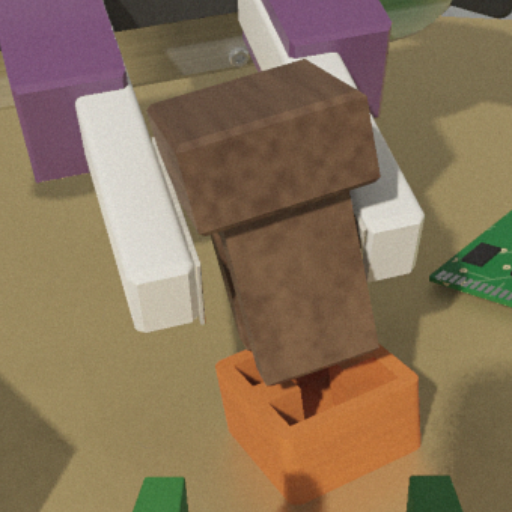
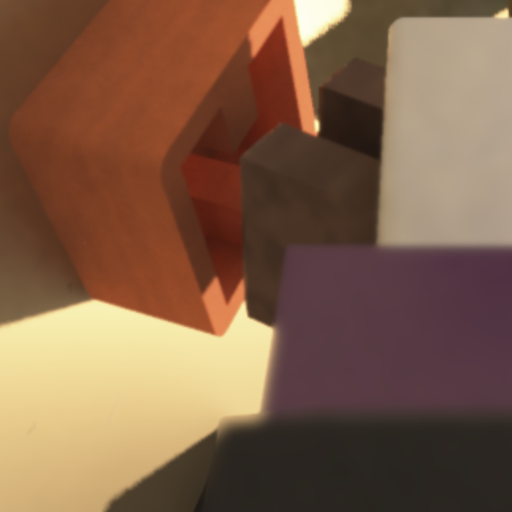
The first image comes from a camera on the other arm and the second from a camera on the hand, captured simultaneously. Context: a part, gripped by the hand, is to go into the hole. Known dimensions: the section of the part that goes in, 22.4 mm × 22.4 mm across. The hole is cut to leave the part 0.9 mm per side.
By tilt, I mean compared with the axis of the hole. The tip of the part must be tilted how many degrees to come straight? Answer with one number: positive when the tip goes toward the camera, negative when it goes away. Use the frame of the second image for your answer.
+3°
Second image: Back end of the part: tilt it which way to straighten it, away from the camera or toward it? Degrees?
Away from the camera, 3°
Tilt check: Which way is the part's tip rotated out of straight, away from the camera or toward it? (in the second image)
The tip is rotated 3° away from the camera.
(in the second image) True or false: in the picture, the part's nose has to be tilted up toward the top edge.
False
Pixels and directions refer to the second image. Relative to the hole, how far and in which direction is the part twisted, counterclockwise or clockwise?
It's twisted 12° clockwise.
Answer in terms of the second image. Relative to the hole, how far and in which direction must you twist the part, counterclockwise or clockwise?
Twist it 12° counterclockwise.
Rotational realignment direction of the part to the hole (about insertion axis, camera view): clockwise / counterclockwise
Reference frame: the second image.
counterclockwise
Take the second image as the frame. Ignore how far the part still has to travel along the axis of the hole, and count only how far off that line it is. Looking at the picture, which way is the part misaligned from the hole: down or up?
Down
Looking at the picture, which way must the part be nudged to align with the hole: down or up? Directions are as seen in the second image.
Up
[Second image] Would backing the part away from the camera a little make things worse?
No
